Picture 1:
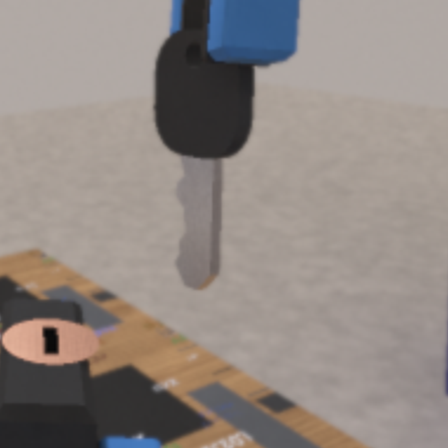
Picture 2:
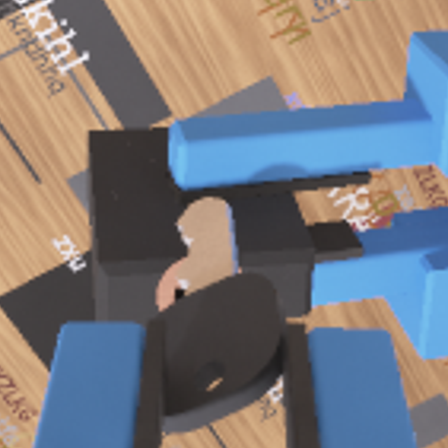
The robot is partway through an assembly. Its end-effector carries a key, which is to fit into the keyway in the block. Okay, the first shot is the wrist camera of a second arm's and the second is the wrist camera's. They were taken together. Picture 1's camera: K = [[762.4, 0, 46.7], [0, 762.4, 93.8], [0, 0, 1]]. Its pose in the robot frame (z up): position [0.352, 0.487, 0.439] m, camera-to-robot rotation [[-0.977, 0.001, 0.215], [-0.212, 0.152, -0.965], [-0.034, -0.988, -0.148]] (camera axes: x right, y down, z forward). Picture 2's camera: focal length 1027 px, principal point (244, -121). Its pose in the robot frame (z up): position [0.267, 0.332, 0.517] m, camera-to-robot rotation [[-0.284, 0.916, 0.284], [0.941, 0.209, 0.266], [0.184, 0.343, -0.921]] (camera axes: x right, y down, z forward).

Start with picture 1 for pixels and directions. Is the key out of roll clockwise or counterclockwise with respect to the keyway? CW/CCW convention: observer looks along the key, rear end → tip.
counterclockwise

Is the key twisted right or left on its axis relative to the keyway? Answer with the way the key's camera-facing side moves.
right

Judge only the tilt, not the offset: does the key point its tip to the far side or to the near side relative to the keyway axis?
near side

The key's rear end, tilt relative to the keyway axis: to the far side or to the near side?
far side

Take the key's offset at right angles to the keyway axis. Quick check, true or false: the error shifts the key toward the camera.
False

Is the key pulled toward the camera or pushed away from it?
pushed

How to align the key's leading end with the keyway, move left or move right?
left

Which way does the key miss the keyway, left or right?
right

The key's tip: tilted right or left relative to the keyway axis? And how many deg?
right, 2°

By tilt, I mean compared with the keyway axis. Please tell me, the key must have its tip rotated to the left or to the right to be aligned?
To the left.

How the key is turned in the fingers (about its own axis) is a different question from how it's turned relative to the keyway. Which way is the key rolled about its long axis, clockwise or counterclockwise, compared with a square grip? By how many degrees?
counterclockwise, 28°

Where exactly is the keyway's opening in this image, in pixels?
(50, 340)

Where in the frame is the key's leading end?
(195, 287)

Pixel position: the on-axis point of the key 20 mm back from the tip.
(199, 154)

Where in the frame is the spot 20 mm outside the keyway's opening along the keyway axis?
(56, 209)

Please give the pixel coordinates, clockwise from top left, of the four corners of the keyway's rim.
(42, 327), (57, 327), (59, 355), (43, 354)

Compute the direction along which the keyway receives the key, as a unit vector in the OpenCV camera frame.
[-0.04, 0.99, 0.14]

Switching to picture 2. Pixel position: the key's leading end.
(201, 205)

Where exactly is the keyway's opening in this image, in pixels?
(201, 291)

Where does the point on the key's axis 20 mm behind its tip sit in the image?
(208, 297)

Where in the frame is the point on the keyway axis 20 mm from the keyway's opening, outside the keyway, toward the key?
(221, 383)

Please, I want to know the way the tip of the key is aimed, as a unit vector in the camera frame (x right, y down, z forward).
[-0.08, -0.29, 0.95]

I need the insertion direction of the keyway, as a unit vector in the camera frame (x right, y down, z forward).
[-0.18, -0.27, 0.95]

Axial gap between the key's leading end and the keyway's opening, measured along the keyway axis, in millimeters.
8 mm

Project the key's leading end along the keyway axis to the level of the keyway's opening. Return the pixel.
(194, 174)

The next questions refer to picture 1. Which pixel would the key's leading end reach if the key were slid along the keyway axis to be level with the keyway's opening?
(191, 339)

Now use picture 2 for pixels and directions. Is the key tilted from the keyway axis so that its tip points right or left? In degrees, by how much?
right, 6°
